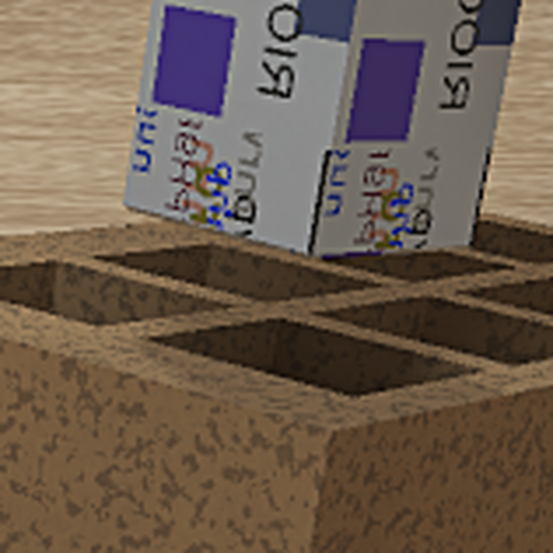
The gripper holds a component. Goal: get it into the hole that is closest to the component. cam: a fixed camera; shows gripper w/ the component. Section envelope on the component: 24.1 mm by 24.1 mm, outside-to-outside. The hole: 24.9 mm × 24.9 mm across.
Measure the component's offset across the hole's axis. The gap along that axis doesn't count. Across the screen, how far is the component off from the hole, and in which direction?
4 mm to the left
